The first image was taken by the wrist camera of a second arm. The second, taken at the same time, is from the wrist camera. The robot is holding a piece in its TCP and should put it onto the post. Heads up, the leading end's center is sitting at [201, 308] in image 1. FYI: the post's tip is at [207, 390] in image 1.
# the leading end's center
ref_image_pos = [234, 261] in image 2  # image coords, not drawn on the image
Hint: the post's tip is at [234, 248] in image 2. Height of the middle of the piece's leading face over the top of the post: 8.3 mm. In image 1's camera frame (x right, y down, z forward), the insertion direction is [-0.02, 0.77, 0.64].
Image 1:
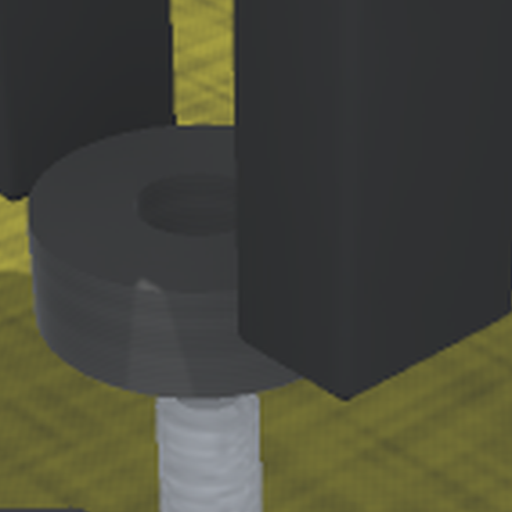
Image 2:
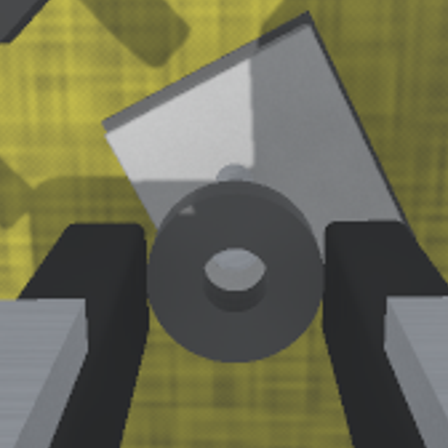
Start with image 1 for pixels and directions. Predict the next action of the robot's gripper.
It's lined up and straight, so slide it straight on.
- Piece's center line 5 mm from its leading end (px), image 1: [199, 255]
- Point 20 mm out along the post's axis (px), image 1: [200, 179]
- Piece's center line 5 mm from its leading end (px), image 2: [235, 271]
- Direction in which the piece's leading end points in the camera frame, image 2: [0.02, -0.30, 0.95]
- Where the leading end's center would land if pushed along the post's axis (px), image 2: [234, 247]
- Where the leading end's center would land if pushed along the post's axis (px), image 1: [204, 392]
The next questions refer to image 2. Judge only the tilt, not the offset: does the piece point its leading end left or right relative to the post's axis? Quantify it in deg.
0°
